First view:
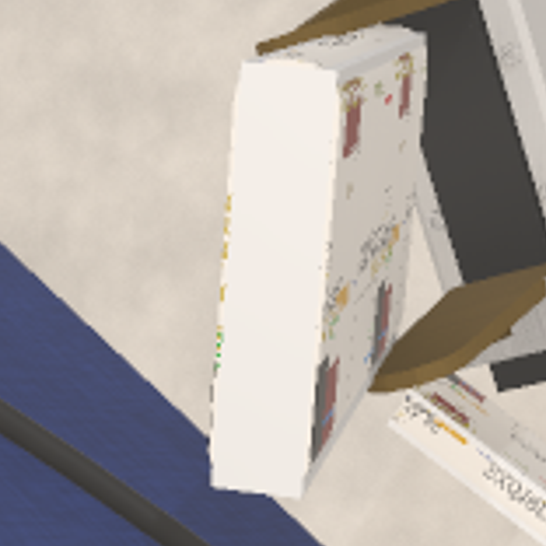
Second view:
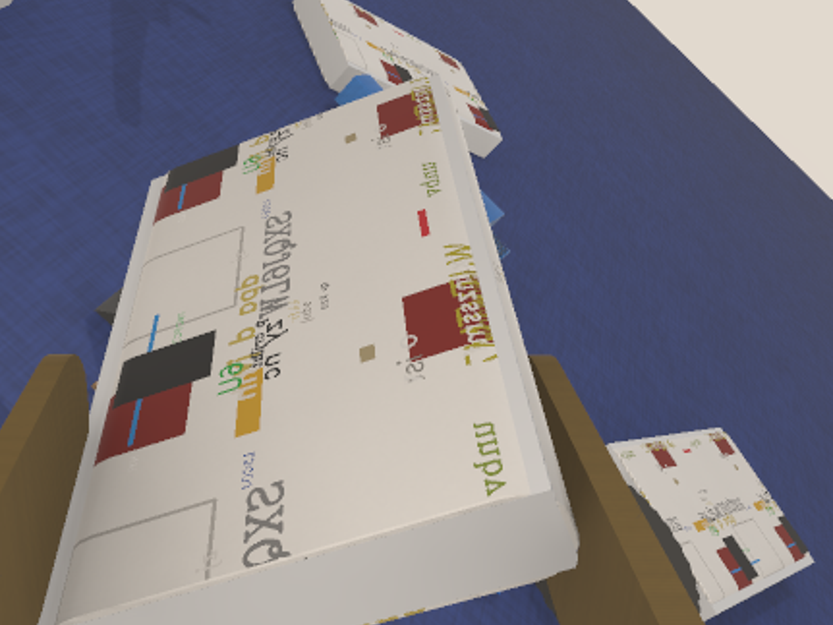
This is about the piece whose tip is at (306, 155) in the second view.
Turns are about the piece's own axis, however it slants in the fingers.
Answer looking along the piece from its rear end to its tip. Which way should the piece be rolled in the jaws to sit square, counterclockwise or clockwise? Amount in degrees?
clockwise, 23 deg
